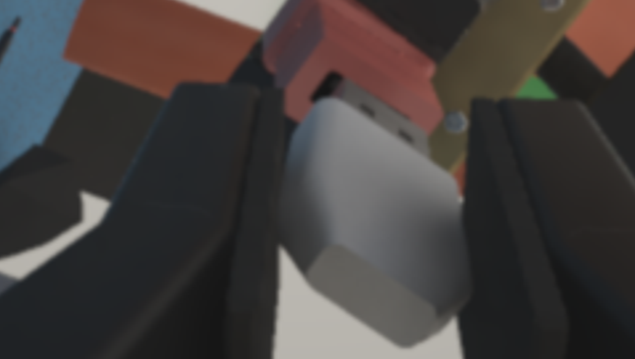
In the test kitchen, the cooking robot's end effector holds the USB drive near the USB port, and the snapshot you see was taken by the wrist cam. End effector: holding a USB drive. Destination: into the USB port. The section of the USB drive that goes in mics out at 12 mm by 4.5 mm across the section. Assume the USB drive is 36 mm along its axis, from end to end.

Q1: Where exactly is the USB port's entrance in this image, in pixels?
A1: [360, 109]

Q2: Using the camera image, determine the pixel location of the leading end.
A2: [375, 118]

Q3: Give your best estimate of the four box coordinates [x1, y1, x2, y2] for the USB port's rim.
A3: [307, 67, 412, 150]

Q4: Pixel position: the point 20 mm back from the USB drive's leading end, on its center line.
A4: [373, 200]

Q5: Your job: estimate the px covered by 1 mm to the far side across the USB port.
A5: 7.2

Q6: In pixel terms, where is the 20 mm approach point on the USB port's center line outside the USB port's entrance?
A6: [379, 195]

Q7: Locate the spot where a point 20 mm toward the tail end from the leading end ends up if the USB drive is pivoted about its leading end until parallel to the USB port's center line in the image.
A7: [400, 212]

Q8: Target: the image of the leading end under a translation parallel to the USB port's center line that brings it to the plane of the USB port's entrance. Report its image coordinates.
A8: [369, 95]

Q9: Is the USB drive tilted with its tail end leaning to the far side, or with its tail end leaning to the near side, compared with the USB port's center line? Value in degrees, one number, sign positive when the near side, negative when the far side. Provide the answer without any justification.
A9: 5

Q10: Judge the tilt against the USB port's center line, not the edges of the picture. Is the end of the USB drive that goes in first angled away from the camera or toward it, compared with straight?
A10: away

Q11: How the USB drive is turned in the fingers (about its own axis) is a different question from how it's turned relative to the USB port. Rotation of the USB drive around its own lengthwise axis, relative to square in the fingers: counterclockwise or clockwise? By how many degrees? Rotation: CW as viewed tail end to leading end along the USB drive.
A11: 32° clockwise

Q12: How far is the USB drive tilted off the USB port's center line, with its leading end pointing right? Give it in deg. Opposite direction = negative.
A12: 7

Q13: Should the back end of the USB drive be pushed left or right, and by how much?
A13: Right, 7°

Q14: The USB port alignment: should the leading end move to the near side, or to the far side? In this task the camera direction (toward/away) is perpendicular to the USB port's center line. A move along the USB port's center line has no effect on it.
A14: far side

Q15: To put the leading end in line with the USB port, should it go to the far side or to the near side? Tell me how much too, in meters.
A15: 0.0015 m to the far side

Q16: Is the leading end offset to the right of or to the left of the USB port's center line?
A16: right

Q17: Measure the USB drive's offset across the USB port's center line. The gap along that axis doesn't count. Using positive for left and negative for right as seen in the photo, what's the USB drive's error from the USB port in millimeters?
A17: -1.6 mm
